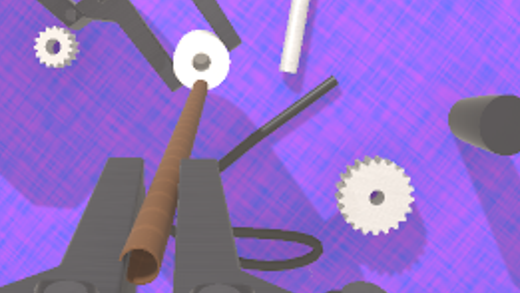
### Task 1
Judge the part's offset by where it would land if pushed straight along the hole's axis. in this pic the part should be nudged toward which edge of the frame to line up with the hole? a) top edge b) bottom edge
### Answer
a

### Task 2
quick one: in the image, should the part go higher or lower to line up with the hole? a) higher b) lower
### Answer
a

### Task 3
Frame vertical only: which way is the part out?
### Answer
Toward the bottom

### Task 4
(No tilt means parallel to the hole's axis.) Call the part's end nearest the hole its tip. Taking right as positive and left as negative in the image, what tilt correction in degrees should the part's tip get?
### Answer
-3°

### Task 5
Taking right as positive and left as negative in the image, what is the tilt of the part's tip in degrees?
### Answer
3°
